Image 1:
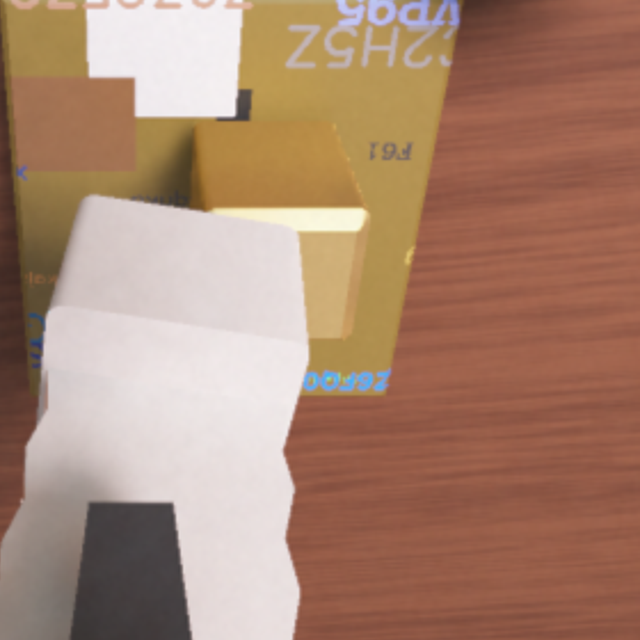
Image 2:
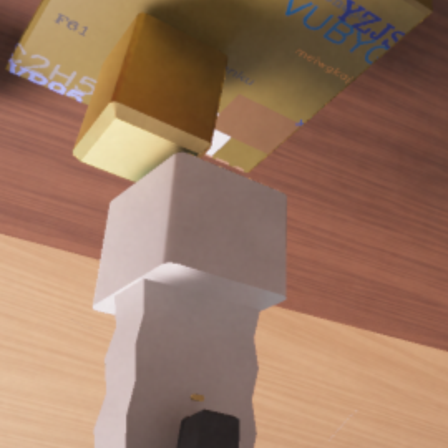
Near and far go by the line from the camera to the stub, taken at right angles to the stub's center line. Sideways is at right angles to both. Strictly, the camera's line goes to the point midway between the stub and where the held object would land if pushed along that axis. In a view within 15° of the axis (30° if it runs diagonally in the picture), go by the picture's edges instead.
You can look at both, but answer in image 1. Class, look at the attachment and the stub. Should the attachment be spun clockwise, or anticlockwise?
anticlockwise
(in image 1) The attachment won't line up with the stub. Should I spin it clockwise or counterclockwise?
Spin it 6.8° counterclockwise.
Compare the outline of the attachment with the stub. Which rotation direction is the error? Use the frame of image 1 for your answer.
Clockwise
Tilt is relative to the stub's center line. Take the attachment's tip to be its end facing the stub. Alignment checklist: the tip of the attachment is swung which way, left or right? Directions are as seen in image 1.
right
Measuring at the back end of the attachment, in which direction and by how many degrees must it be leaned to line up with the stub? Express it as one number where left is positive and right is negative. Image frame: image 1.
-5.4°
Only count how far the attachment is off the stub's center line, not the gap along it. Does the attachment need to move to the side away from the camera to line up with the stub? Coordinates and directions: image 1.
Yes
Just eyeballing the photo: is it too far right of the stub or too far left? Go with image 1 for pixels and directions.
It's too far left.
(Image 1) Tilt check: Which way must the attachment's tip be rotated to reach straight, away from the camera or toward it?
The tip must be rotated 1.8° toward the camera.
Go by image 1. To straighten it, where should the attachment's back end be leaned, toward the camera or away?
It should be leaned away from the camera.
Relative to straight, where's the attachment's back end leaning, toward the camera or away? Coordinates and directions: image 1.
It's leaning toward the camera.
